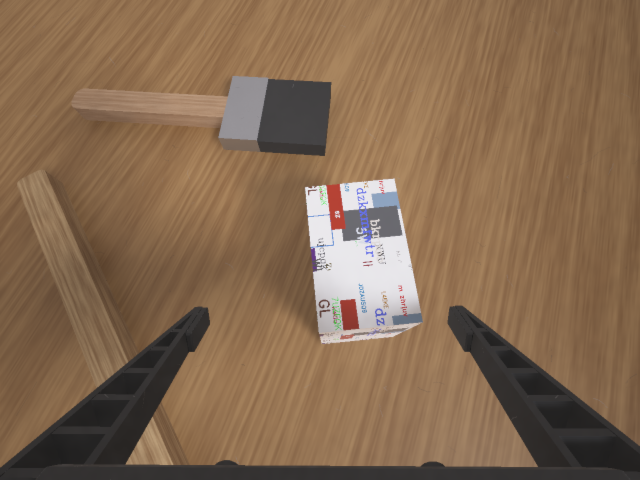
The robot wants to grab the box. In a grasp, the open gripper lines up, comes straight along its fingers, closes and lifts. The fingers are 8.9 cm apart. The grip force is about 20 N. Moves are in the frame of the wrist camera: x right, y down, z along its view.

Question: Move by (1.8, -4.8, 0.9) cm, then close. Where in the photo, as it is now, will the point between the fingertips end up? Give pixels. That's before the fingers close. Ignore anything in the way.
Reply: (371, 189)

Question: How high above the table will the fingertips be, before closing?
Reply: 7.9 cm

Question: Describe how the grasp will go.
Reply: The fingers miss it, and close on air.
